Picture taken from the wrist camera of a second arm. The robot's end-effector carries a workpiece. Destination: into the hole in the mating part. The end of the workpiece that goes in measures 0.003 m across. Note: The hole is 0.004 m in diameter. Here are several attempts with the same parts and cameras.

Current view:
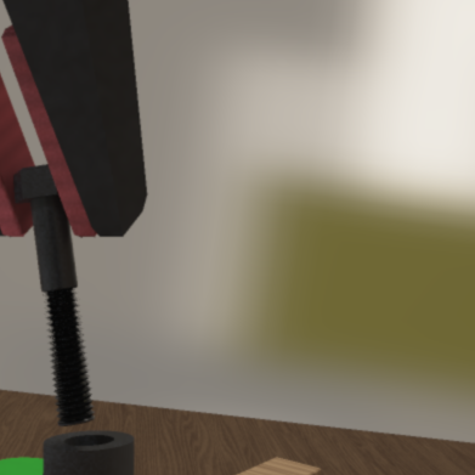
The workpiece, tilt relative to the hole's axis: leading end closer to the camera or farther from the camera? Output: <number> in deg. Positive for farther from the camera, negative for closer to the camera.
-3
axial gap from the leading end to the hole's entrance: 2 mm

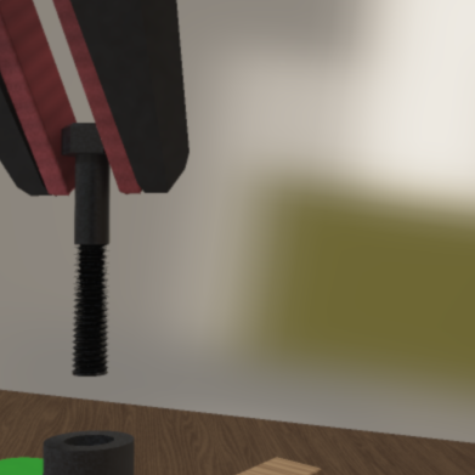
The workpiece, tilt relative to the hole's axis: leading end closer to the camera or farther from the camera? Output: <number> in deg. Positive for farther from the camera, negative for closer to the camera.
0
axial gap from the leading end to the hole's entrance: 5 mm

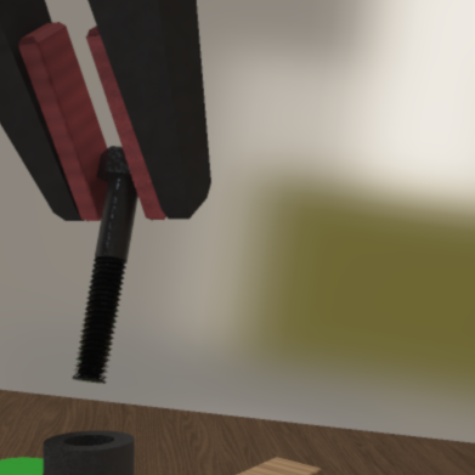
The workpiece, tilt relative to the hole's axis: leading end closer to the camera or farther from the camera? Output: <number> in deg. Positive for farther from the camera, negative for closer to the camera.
-11
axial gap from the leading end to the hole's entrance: 4 mm

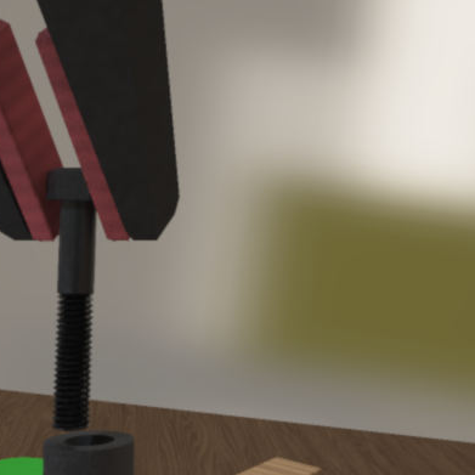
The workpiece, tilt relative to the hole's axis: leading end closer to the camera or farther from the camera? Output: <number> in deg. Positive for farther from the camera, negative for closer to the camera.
+1
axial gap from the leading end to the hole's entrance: 1 mm

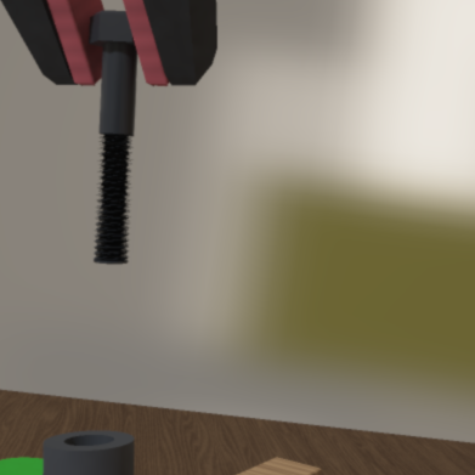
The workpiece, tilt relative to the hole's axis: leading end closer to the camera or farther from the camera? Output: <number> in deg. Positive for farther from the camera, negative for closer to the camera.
+5
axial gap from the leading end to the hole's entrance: 14 mm

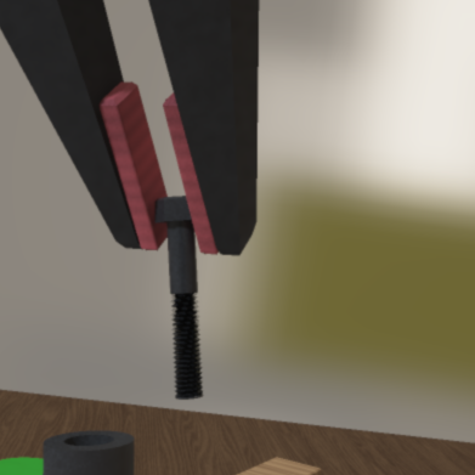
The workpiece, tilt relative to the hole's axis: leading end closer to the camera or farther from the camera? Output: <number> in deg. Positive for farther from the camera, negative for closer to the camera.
-2
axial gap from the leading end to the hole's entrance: 0 mm

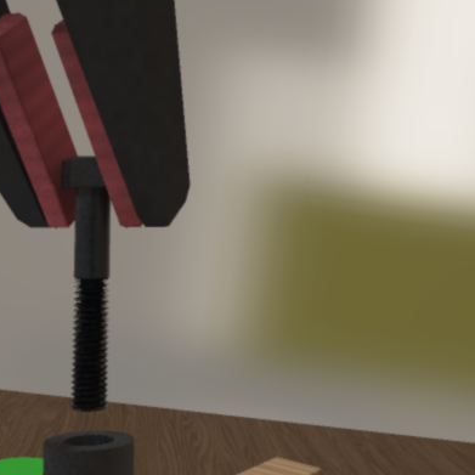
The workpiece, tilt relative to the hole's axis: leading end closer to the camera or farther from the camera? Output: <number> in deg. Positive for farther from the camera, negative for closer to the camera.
0
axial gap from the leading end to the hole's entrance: 3 mm

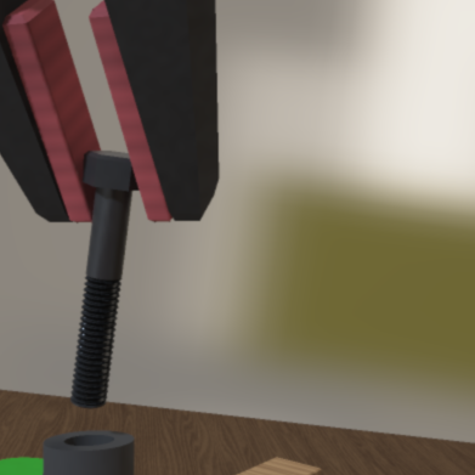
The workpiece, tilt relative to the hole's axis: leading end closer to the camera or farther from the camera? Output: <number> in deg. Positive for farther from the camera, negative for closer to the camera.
+11
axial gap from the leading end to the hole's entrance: 3 mm
